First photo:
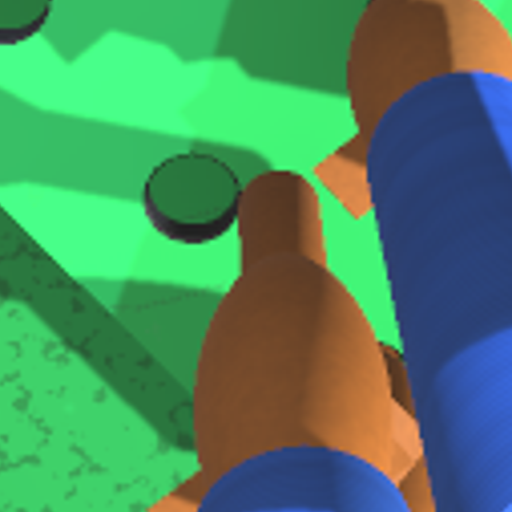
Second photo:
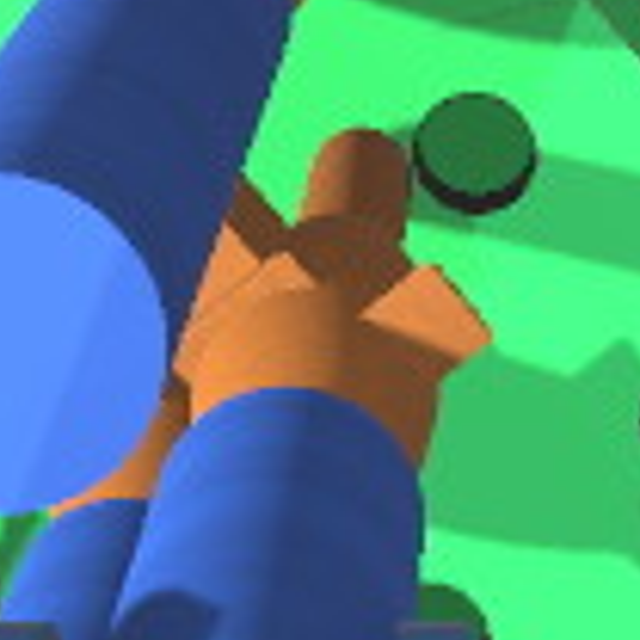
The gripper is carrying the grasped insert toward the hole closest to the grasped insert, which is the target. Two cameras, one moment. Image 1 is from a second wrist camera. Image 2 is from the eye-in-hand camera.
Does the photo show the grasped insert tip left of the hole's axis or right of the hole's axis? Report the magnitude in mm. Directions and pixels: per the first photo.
right, 7.1 mm
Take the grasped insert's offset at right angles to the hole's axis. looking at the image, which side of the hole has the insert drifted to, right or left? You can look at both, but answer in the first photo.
right
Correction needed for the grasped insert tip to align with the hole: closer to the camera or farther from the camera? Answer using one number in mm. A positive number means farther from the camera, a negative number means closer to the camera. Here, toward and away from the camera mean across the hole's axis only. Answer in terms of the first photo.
0.5
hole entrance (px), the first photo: [192, 198]
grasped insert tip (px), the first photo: [279, 205]
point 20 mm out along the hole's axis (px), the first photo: [186, 317]
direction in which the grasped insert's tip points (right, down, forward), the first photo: [-0.06, -0.34, 0.94]
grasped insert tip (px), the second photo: [362, 175]
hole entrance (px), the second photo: [474, 153]
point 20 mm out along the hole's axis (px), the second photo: [464, 275]
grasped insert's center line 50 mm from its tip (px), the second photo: [274, 588]
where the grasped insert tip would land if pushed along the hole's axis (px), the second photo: [365, 160]
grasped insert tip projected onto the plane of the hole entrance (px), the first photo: [278, 191]
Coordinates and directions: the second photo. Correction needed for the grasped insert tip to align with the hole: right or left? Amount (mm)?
right, 6.9 mm
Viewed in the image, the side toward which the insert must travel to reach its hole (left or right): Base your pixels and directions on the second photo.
Right
